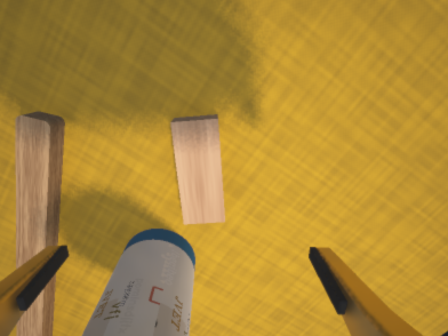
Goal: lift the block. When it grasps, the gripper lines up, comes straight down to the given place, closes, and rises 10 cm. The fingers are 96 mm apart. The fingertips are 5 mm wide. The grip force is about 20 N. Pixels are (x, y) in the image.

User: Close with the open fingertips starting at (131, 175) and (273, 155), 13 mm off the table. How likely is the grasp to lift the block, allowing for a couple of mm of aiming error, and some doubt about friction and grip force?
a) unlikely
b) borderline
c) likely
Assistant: c
